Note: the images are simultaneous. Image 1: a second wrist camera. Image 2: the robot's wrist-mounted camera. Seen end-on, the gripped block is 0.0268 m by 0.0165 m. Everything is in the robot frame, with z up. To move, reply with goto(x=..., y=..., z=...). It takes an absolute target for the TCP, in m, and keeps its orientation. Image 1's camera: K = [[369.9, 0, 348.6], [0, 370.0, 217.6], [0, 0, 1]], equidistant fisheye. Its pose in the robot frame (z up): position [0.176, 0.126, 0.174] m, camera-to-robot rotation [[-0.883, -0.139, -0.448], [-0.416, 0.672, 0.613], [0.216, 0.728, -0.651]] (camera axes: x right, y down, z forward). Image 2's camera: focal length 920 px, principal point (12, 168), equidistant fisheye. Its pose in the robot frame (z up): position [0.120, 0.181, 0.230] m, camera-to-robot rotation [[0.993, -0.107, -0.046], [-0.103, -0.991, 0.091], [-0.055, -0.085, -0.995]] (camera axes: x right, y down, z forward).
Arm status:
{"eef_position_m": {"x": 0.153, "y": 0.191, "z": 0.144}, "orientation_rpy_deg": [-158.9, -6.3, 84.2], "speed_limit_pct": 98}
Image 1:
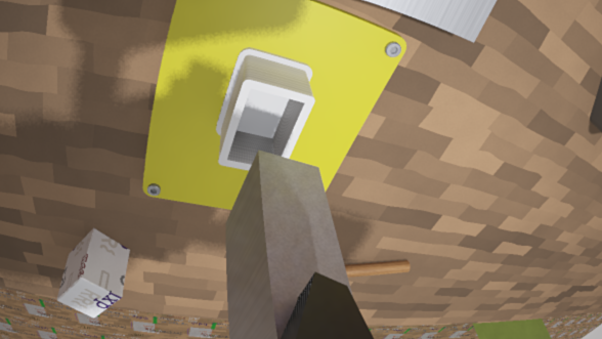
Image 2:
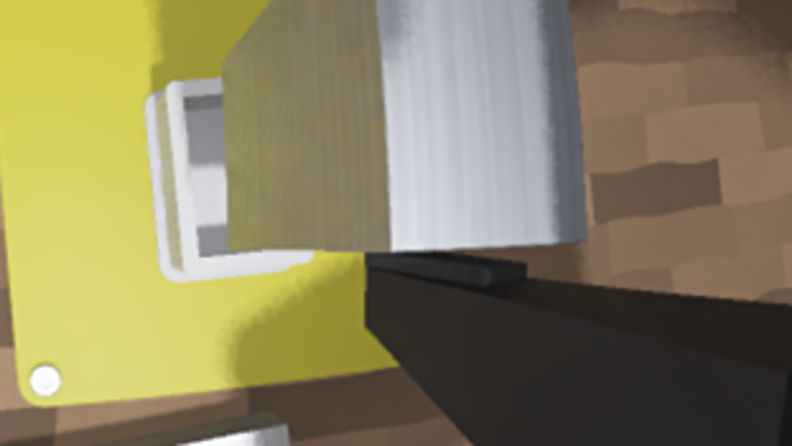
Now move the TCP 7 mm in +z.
goto(x=0.153, y=0.191, z=0.151)

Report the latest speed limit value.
98%
